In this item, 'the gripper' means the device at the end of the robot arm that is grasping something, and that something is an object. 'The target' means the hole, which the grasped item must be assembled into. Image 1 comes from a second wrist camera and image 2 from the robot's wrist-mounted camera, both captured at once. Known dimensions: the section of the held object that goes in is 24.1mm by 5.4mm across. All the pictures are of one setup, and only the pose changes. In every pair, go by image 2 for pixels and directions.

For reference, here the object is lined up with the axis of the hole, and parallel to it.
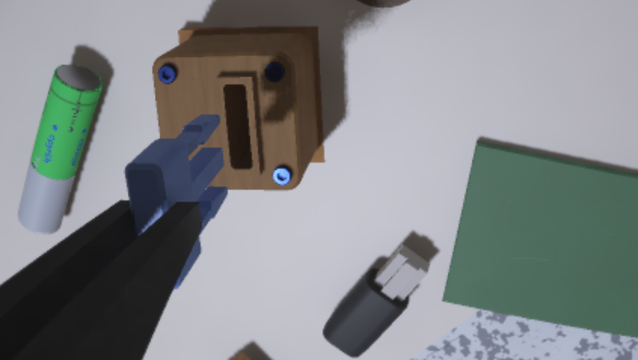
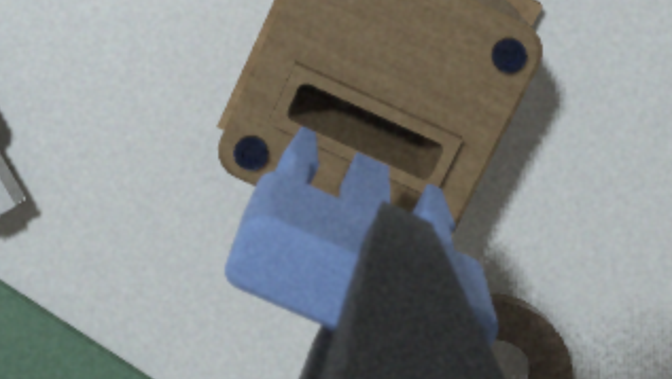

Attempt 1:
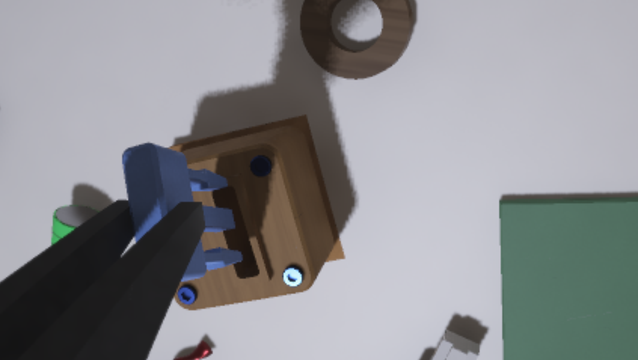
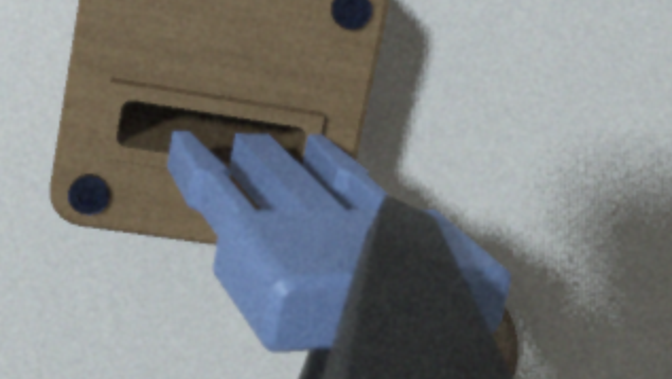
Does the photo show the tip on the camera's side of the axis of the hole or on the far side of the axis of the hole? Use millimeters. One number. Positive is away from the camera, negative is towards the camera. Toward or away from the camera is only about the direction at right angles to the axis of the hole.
1.1
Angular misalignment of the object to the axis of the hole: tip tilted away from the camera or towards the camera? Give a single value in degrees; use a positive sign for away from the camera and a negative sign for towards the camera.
-7
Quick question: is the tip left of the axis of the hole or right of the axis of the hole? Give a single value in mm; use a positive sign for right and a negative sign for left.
4.6
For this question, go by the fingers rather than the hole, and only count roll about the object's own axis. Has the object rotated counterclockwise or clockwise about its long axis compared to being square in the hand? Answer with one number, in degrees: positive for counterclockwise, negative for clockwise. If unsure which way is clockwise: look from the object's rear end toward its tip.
14
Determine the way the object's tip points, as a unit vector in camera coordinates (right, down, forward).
[-0.44, -0.31, 0.84]

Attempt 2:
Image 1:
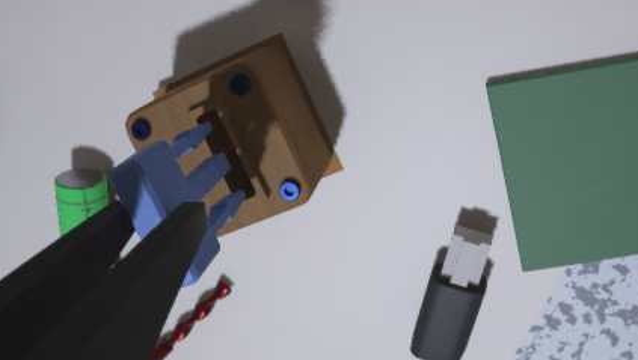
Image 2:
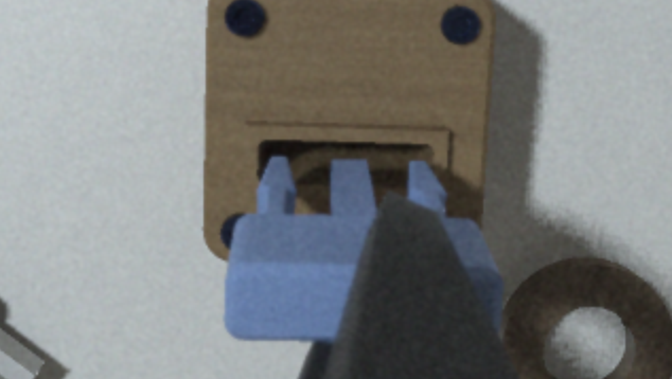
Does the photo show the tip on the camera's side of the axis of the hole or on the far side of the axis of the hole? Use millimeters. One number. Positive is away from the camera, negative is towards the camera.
0.2
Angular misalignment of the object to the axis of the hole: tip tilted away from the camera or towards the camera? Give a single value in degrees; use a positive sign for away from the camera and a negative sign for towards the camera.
0
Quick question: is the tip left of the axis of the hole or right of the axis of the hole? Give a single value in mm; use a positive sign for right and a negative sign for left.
0.1
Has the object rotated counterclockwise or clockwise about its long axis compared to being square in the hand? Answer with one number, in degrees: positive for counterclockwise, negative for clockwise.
22
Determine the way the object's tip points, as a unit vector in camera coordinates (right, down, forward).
[-0.06, -0.20, 0.98]
